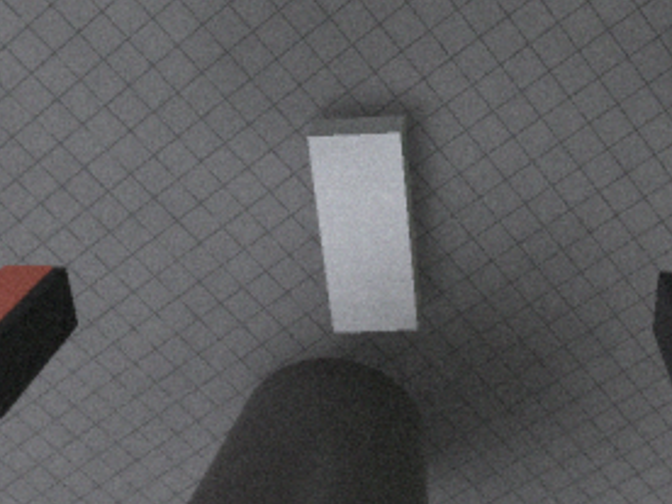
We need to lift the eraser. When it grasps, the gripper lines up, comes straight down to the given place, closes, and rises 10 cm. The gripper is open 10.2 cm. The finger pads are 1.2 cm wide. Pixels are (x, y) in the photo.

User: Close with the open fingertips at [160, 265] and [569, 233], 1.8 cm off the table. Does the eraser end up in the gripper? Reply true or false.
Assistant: false
